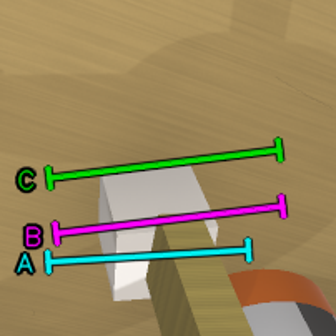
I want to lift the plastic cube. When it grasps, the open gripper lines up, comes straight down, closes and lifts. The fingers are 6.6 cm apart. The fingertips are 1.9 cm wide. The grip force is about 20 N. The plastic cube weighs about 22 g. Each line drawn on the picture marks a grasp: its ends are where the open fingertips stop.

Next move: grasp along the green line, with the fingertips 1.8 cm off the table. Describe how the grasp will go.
The fingers miss it, and close on air.
